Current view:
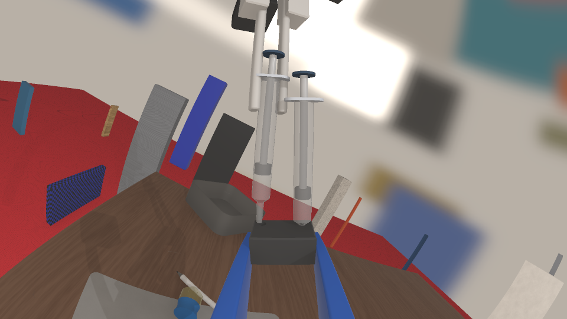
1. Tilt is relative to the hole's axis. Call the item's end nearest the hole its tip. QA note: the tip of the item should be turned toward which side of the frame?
Right

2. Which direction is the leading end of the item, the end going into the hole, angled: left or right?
left

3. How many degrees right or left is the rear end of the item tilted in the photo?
5° right.

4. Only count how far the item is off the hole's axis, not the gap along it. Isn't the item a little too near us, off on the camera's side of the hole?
No

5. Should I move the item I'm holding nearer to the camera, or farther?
I should move it nearer.

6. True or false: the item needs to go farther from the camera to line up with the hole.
False

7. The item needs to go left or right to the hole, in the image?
Right

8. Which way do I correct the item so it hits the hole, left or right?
right

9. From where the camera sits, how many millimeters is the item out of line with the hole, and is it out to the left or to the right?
2 mm, to the left
